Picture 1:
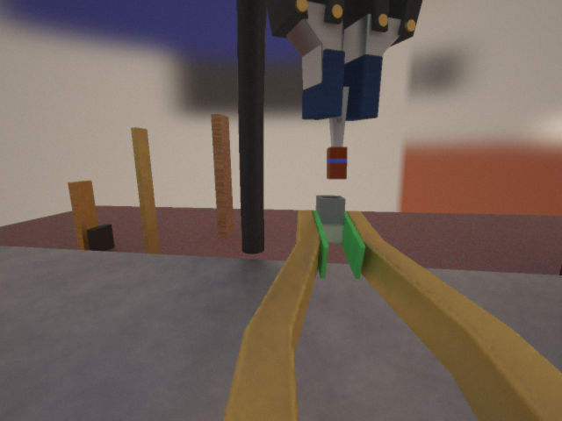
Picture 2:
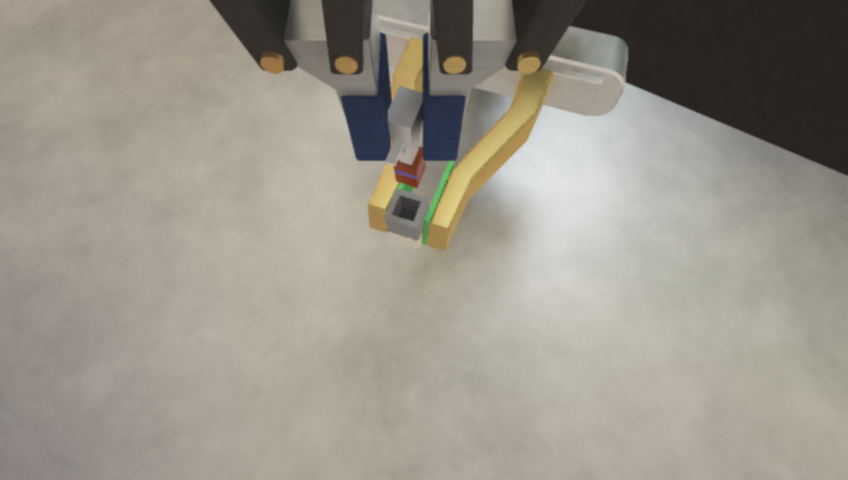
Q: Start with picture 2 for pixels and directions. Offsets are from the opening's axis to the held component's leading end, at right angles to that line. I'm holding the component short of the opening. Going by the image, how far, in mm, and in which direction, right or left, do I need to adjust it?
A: 3.0 mm, left

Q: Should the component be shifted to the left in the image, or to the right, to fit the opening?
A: It should be shifted to the left.

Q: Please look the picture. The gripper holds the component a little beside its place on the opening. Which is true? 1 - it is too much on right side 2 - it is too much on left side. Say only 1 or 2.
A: 1

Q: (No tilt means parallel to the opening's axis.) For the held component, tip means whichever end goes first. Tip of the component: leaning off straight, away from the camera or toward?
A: Away

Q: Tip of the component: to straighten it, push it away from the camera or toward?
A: Toward

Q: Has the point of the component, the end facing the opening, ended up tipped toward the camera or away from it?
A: Away from it

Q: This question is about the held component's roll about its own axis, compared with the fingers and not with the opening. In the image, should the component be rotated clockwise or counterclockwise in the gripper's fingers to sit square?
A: counterclockwise

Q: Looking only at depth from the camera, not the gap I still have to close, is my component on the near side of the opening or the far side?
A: It's on the far side.

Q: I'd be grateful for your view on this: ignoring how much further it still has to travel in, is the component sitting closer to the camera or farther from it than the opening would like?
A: farther
